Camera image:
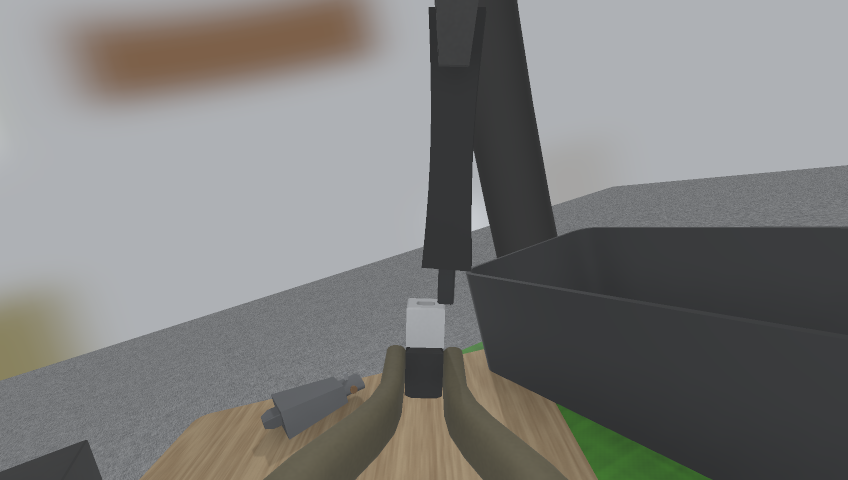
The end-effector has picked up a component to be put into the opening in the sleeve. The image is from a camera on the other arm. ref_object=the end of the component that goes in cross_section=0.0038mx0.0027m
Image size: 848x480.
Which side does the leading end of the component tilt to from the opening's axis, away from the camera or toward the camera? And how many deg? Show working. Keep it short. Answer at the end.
If it were straight, the component would be seen about 72° from end-on
It's seen about 67° from end-on
Its rear end leans 72 - 67 = 5° toward the camera, so its leading end points away from the camera
Answer: Away, 5°
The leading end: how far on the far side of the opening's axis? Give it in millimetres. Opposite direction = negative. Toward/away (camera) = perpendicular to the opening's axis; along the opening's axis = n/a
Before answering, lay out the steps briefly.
Leading end at [445, 302], opening at [426, 303]
Gap along the axis ≈ 2.1 mm
Pushed straight in, it lands at [445, 310]
Its miss has a component of 7.1 px toward the camera
Scale that way ≈ 1.34 px/mm
Offset = 7.1 / 1.34 = 5.3 mm
Answer: -5.3
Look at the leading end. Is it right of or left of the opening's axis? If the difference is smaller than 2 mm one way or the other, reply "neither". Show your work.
Leading end at [445, 302], opening at [426, 303]
Gap along the axis ≈ 2.1 mm
Pushed straight in, it lands at [445, 310]
Its miss has a component of 19.5 px right
Scale that way ≈ 4.17 px/mm
Offset = 19.5 / 4.17 = 4.7 mm
Answer: Right
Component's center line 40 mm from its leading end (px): [453, 126]
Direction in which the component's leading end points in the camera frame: [-0.03, 0.96, 0.27]
